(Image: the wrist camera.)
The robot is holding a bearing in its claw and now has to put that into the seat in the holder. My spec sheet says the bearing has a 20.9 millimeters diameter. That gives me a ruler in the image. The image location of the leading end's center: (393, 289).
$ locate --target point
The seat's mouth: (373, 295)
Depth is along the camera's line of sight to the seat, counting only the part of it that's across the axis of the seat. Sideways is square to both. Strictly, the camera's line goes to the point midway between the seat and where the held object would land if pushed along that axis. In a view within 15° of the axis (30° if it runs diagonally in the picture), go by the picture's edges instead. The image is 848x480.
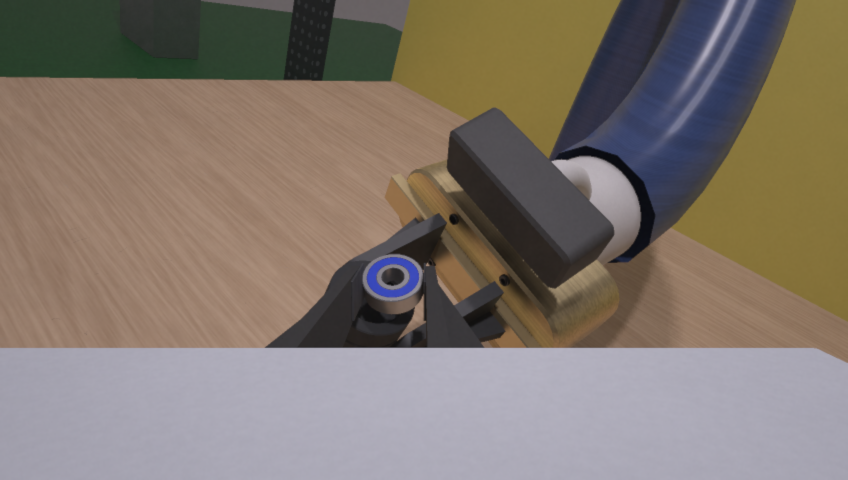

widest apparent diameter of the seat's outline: 61 px
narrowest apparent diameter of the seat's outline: 47 px
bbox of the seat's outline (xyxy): [343, 270, 402, 322]

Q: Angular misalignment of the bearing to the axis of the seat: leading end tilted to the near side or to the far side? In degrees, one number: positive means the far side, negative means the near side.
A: 8.5

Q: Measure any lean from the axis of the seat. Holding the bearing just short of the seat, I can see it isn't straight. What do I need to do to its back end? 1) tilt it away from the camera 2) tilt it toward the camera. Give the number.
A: 1
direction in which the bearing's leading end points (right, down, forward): [0.00, 0.69, 0.72]
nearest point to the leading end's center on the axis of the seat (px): (378, 286)
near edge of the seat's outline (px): (360, 316)

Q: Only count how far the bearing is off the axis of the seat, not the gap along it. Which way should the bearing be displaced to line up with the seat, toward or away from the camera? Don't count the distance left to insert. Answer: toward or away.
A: toward

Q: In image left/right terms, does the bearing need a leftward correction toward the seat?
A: Yes

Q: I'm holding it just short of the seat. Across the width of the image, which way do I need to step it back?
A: To the left.
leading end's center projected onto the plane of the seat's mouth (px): (388, 298)
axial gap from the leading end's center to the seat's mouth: 5.7 mm

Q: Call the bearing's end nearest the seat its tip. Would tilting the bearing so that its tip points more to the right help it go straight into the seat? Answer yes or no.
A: no

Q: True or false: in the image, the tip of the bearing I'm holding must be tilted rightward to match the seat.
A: False
